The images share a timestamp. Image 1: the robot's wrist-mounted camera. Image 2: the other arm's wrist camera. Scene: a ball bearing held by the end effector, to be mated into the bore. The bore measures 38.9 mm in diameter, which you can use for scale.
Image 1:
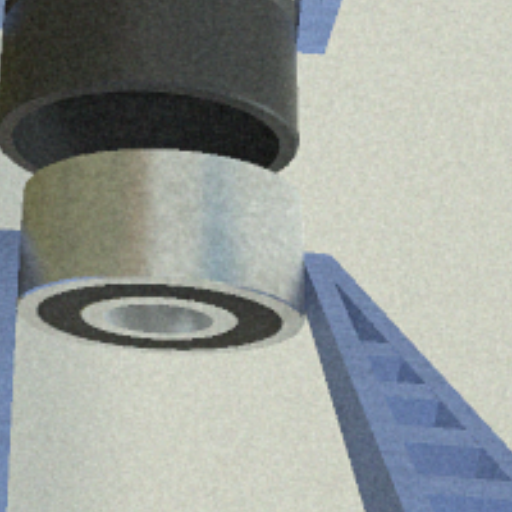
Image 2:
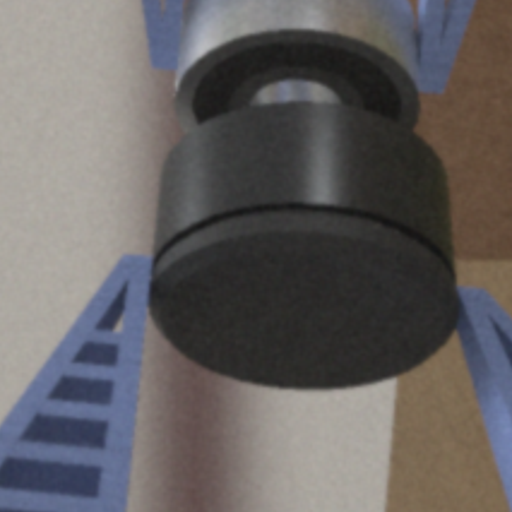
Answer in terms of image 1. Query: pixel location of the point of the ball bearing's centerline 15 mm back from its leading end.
(158, 308)

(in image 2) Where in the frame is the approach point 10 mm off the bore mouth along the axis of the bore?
(302, 136)

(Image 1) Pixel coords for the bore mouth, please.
(144, 146)

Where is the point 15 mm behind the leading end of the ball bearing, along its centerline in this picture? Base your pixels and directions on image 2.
(296, 38)

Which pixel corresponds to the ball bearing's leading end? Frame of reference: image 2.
(295, 109)

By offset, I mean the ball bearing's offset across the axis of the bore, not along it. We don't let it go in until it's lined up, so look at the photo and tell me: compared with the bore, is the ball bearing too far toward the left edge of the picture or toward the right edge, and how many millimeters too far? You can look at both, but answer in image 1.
Toward the right edge, 2.5 mm

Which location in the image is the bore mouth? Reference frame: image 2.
(302, 188)

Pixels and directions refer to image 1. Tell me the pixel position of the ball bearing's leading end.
(160, 201)

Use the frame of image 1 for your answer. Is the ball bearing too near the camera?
Yes

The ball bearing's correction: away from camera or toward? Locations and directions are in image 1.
Away from the camera.

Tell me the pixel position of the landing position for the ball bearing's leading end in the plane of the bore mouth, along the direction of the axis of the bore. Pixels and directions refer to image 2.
(295, 164)

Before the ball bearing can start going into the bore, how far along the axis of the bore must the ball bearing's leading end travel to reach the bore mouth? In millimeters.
10.5 mm

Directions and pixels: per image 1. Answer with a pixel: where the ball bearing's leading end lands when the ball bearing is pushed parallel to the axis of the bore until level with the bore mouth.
(162, 131)

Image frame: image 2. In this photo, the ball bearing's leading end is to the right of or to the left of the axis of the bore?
left
